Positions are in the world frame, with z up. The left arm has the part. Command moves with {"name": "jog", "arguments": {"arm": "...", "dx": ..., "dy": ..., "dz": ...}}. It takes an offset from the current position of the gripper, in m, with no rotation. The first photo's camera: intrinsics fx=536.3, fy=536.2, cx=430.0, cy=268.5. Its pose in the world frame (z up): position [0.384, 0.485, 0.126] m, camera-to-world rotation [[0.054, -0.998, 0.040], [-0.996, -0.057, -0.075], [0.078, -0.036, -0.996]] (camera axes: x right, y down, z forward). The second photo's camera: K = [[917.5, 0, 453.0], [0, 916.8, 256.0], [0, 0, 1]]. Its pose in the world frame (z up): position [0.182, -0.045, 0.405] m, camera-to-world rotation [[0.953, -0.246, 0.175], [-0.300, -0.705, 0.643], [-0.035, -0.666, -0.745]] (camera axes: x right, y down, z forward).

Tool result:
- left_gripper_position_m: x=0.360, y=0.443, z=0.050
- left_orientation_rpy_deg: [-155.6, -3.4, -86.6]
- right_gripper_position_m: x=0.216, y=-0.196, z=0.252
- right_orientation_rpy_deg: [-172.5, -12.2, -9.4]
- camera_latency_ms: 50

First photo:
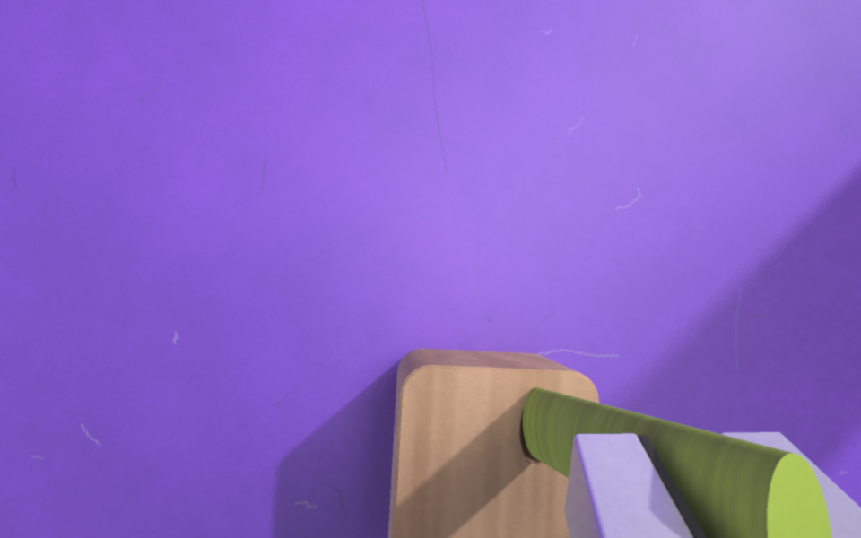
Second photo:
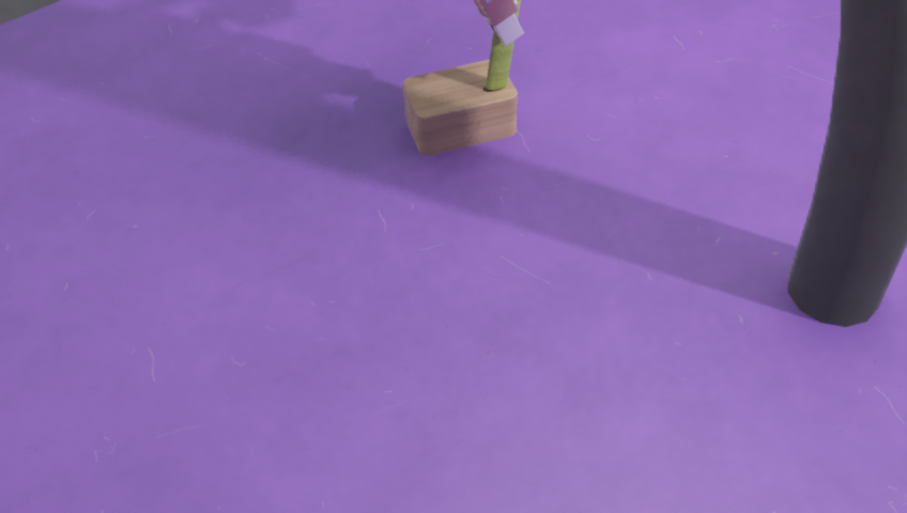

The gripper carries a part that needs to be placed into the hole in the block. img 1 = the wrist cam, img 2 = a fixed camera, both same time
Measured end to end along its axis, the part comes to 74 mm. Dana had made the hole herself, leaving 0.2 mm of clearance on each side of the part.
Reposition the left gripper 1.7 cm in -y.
{"name": "jog", "arguments": {"arm": "left", "dx": 0.000, "dy": -0.017, "dz": 0.000}}
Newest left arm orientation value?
[-155.6, -3.4, -86.6]
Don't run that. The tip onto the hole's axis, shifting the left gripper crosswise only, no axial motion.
{"name": "jog", "arguments": {"arm": "left", "dx": -0.002, "dy": 0.000, "dz": 0.000}}
